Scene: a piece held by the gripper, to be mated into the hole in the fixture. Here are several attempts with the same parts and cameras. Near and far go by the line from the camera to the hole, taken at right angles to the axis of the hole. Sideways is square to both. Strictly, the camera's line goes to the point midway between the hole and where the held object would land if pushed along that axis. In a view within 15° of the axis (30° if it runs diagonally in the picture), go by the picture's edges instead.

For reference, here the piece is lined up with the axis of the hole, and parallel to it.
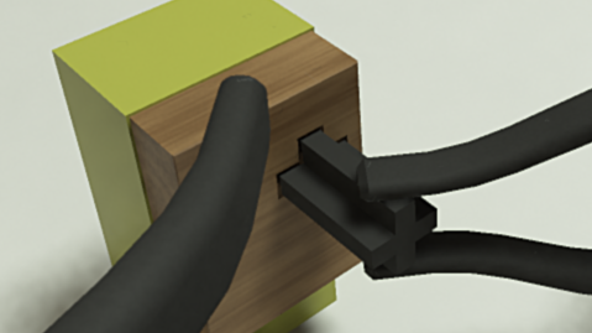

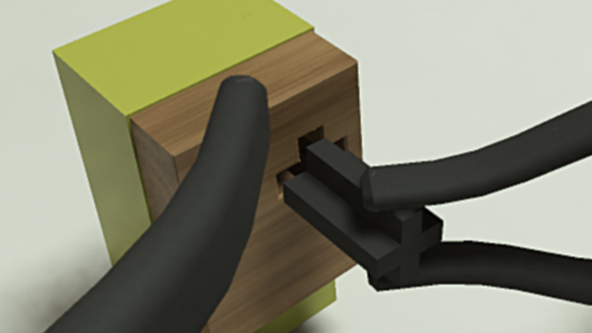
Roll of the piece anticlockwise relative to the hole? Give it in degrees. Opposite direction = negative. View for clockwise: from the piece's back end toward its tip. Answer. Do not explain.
-4.0
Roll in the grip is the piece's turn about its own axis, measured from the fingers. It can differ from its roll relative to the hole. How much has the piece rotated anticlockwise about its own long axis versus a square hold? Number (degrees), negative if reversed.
-4.0
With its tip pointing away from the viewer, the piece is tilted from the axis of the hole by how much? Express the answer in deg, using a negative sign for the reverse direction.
0.0
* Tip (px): [316, 175]
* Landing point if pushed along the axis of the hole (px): [305, 167]
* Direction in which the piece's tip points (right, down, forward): [-0.67, -0.45, 0.59]
